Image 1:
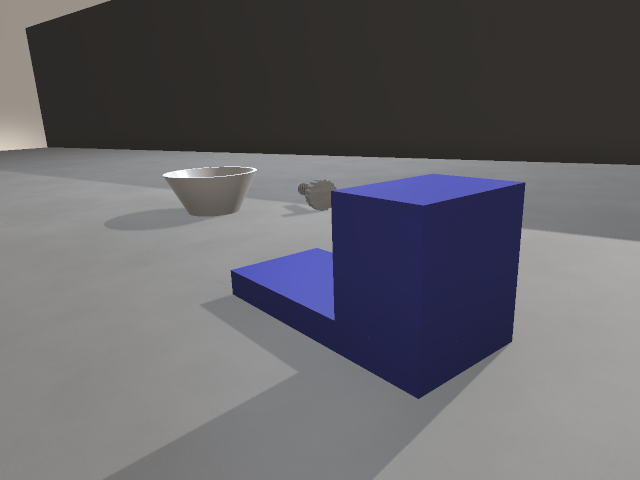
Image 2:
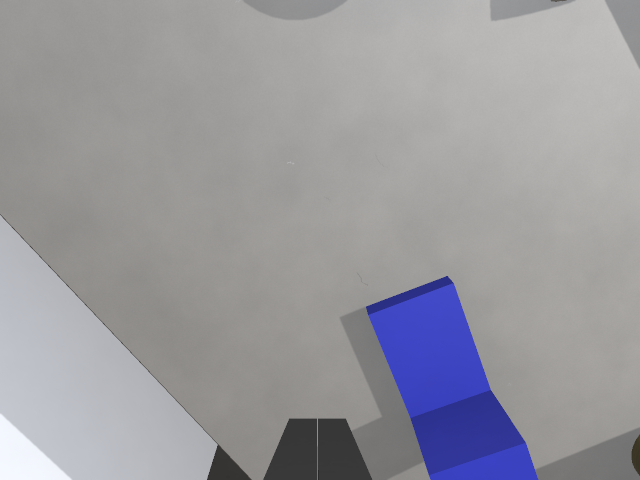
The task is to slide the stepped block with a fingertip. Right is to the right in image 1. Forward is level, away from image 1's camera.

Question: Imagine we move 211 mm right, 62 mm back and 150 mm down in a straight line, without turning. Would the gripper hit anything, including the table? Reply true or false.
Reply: false
